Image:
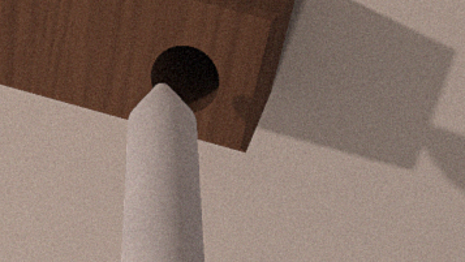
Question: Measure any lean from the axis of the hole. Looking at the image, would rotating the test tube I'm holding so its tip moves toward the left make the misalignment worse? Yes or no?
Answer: Yes

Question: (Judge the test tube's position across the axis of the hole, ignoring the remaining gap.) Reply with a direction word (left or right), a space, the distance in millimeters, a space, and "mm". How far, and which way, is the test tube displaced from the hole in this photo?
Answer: left 1.5 mm

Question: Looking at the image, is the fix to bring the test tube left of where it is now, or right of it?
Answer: The fix is to bring it right.

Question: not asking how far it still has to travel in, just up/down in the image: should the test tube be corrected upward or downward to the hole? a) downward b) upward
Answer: a

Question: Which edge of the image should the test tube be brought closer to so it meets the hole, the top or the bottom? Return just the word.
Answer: bottom

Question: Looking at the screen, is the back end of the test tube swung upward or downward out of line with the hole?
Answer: downward

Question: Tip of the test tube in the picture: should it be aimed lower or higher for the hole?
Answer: lower

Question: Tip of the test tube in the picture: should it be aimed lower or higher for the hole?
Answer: lower
